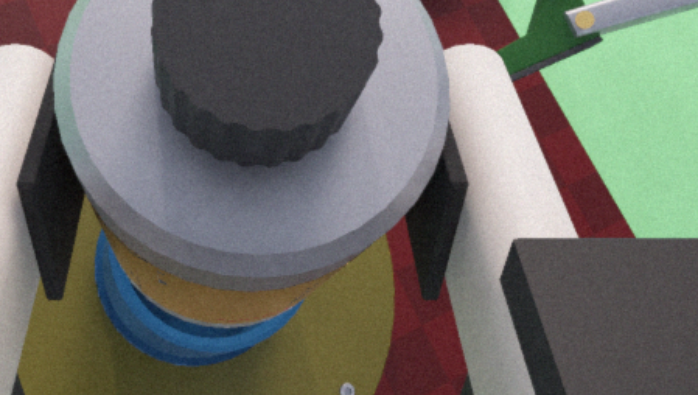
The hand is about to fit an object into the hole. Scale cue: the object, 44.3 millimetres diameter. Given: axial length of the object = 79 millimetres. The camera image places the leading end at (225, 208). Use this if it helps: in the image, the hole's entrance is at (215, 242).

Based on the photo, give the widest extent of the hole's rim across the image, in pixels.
185

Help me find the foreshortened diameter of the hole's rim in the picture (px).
179

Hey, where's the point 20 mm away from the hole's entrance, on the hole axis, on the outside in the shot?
(231, 225)

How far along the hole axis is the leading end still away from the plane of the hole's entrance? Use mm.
Unclear when looking along the axis: roughly 31 to 51 mm. A look from the side would help.

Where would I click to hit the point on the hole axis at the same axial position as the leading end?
(258, 198)

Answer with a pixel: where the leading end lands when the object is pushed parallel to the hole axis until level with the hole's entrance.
(189, 249)

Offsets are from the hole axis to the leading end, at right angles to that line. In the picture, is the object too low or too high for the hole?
It's too low in the picture.

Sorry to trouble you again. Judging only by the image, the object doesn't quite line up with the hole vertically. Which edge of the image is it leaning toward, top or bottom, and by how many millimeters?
Bottom, 2.2 mm

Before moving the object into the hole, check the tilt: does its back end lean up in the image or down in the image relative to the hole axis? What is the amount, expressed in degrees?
0°

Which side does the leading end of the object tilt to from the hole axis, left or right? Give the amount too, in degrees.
8° right

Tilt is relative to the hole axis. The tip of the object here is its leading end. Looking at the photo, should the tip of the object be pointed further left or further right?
It should be pointed further left.

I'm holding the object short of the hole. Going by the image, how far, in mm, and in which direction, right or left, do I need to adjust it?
6.5 mm, right
